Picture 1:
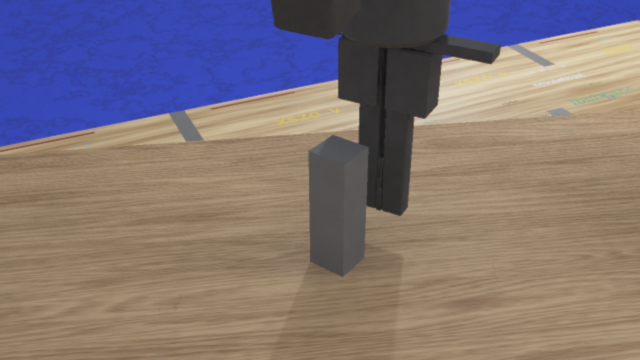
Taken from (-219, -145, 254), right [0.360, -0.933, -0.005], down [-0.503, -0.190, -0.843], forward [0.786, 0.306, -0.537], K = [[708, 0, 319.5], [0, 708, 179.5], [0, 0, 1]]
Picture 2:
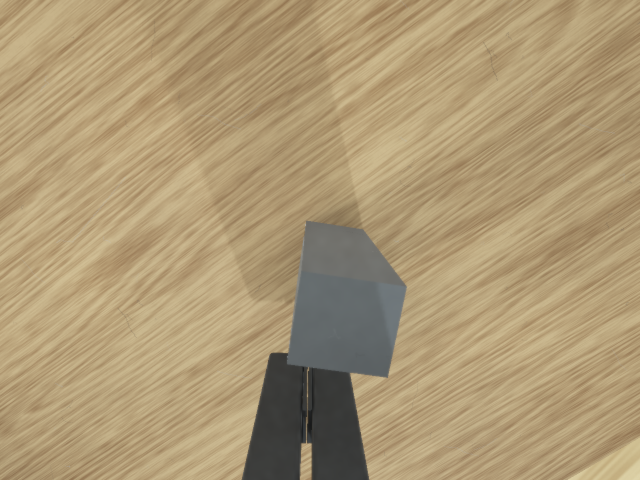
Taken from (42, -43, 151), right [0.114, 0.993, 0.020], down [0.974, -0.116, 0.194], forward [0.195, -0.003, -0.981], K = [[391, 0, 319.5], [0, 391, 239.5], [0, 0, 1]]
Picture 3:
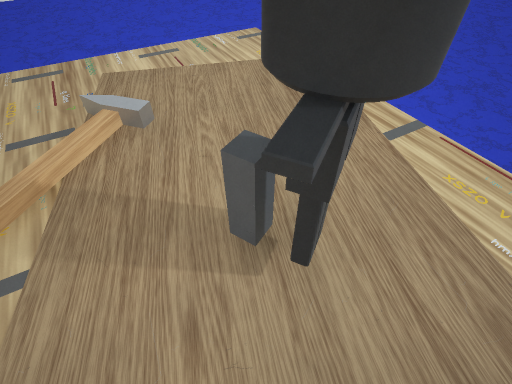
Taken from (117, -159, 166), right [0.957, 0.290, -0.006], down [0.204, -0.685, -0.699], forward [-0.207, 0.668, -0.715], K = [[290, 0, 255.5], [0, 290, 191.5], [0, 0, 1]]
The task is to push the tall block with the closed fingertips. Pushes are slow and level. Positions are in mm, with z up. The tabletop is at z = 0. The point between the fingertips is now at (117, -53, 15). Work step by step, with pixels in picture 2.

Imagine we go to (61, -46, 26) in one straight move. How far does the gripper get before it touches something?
Path of the gripper's tip: (308, 365) to (310, 223)
Height above the table: 15 mm to 26 mm
After 24 mm, a finger hits the tall block at (387, 375).
Answer: About 24 mm
